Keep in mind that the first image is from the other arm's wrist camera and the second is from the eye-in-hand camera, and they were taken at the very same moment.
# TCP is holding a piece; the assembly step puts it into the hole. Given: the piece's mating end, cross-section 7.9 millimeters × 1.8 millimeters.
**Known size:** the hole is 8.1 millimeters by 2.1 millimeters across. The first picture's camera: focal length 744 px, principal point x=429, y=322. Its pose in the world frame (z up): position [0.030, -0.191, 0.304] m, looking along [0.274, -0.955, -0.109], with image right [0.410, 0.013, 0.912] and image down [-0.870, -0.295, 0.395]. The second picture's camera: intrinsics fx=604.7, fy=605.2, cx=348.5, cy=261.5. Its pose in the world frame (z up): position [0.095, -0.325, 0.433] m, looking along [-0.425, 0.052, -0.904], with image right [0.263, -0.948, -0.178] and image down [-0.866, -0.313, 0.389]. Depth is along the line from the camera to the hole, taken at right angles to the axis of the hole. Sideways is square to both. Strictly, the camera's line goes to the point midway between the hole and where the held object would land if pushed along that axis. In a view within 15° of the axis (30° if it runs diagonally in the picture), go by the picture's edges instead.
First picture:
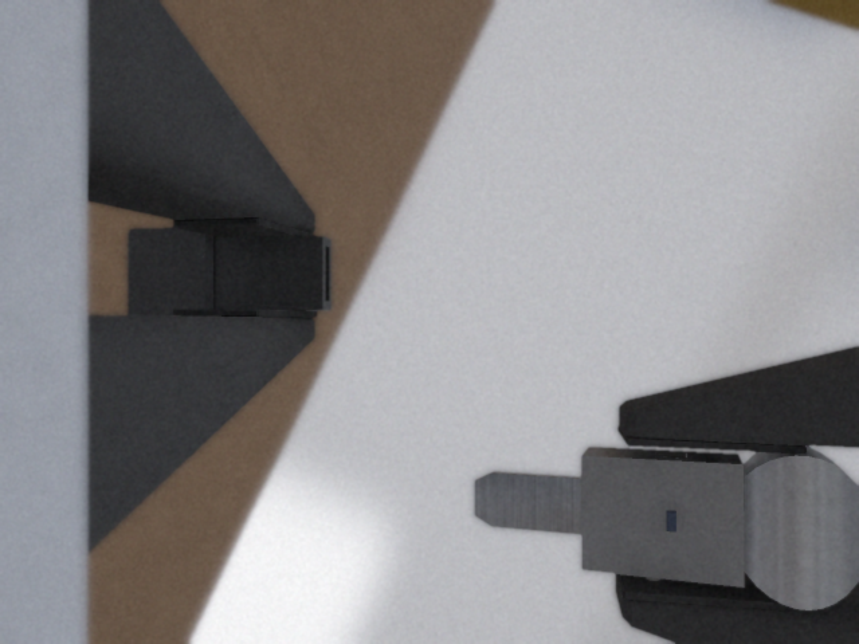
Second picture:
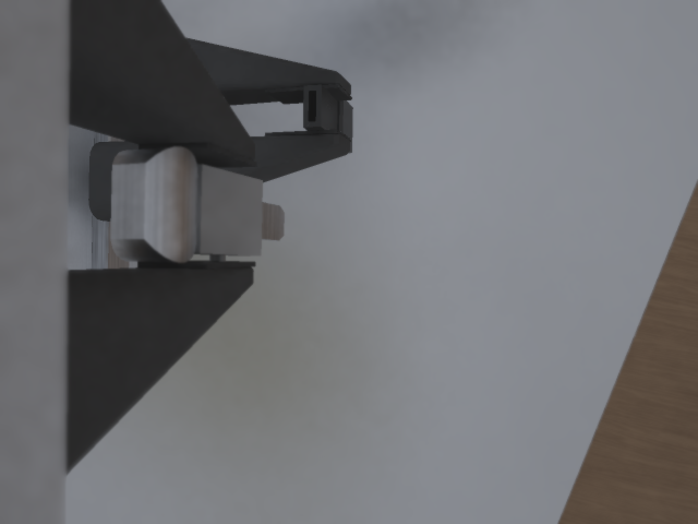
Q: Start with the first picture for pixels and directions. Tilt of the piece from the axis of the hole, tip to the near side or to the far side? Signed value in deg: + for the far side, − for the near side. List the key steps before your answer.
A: If it were straight, the piece would be seen about 84° from end-on
It's seen about 75° from end-on
Its tail end leans 84 - 75 = 9° to the near side, so its tip points to the far side
Answer: 9

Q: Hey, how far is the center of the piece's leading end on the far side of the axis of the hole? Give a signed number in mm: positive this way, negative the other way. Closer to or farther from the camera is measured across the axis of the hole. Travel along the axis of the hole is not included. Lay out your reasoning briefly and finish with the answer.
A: The first picture: tip at x=475, y=497, hole at x=327, y=273
The second picture: tip at x=281, y=224, hole at x=312, y=106
Let g be the gap along the axis, d the offset away from the first picture's camera, and s the offset downward in the first picture
s ≈ 32.3 mm
In the first picture it looks 20.4 mm out along the axis: 0.95 g + 0.29 d - 0.04 s = 20.4
In the second picture it looks -11.6 mm out along the axis: 0.38 g - 0.74 d - 0.55 s = -11.6
Solving: g = 21.9 mm, d = 2.9 mm
Answer: 2.9
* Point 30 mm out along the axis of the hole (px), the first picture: x=531, y=271
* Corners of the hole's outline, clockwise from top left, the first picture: x=325, y=245, x=329, y=247, x=329, y=301, x=325, y=301
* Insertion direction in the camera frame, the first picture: [-0.99, 0.00, 0.17]
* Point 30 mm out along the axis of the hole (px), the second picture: x=271, y=69
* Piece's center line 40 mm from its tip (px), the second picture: x=163, y=206
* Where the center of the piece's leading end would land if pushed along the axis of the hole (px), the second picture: x=310, y=229
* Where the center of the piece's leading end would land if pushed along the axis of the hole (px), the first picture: x=327, y=491

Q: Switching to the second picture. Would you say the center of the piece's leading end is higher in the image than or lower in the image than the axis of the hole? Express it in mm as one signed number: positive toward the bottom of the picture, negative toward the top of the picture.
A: 28.5

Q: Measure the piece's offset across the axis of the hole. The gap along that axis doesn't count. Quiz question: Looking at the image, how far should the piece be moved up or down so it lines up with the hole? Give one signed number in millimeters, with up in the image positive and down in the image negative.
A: +28.5 mm
